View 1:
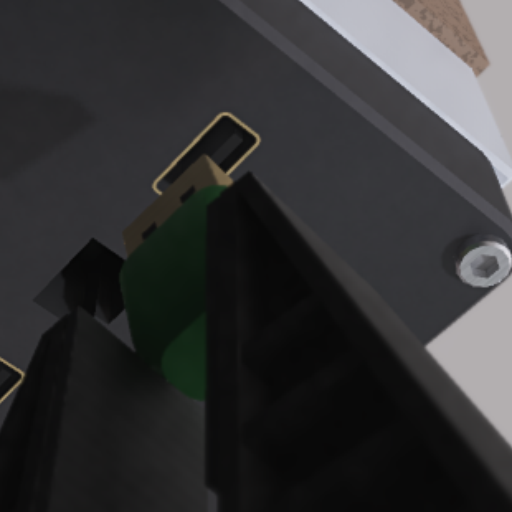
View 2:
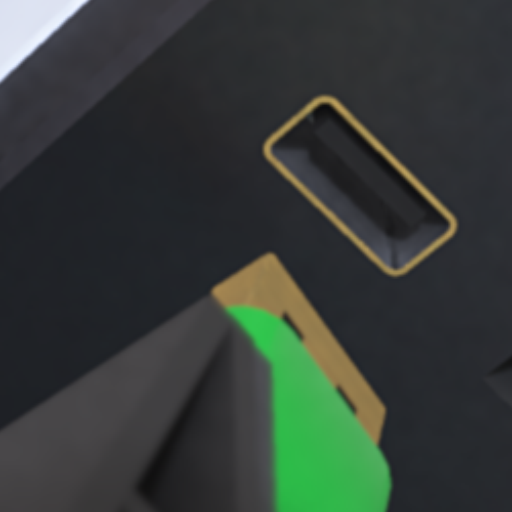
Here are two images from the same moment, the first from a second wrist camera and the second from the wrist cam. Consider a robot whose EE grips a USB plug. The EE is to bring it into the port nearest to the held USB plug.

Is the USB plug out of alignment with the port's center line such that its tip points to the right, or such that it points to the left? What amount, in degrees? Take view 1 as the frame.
8 degrees left
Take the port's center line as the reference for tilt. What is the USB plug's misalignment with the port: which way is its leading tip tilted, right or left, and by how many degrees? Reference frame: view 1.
Left, 8 degrees
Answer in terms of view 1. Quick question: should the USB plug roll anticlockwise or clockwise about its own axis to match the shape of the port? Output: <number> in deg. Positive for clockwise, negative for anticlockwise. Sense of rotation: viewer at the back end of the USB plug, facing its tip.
-7
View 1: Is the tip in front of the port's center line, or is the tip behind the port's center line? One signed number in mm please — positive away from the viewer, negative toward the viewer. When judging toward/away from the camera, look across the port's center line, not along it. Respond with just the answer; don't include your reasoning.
-4
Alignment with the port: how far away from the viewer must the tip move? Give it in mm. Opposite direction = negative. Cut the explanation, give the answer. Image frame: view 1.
+4
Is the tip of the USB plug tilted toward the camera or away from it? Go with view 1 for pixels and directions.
away
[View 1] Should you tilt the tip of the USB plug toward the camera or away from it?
toward
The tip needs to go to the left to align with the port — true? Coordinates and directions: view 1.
No
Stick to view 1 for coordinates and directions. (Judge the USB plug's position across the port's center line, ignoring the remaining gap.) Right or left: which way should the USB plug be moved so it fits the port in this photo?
right
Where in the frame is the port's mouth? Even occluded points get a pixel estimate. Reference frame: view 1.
(205, 163)
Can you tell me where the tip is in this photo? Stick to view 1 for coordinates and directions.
(176, 206)
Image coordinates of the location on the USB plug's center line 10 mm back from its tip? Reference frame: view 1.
(190, 244)
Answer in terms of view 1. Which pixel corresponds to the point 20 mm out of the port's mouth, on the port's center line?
(205, 259)
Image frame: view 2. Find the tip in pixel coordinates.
(299, 350)
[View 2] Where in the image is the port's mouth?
(361, 187)
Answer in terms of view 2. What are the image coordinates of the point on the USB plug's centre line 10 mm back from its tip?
(276, 414)
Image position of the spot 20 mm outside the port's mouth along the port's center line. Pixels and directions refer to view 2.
(379, 344)
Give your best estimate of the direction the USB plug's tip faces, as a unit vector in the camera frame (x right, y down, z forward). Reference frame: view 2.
[0.18, -0.35, 0.92]
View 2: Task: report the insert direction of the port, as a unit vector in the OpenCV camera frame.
[0.02, -0.51, 0.86]
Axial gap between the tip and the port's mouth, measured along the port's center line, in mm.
17 mm
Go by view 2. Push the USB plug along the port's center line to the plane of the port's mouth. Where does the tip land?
(292, 221)
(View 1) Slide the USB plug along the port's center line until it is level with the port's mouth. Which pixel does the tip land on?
(180, 131)
